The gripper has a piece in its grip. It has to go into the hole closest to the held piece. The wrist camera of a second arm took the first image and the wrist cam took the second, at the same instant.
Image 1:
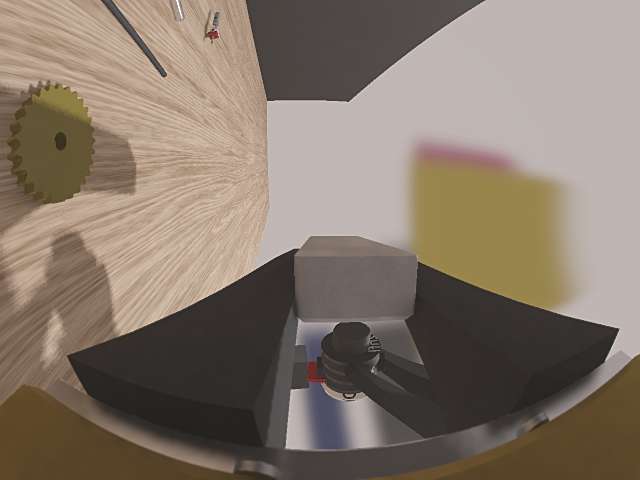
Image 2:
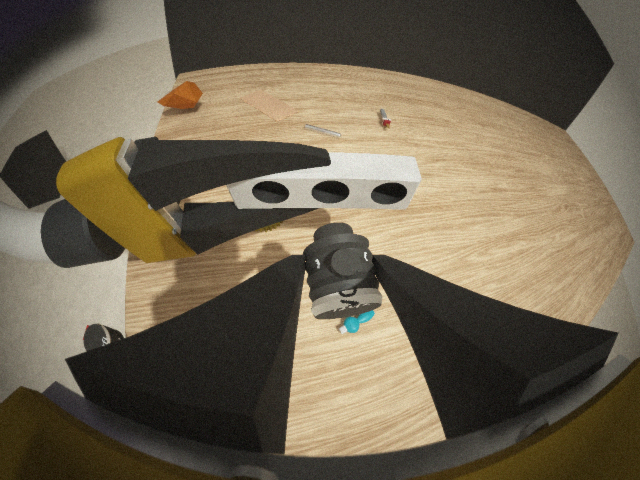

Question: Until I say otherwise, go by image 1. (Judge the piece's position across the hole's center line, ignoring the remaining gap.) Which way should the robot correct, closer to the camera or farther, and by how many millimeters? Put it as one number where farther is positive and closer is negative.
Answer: -1 mm

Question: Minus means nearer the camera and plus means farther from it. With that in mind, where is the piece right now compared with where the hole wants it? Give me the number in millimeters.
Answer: +1 mm

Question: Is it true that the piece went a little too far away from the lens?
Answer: Yes

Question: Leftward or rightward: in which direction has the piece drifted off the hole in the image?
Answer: Rightward

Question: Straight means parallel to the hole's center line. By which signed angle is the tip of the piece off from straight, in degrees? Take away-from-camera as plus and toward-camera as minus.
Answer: -9°

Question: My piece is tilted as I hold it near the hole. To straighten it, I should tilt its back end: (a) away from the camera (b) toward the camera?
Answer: b
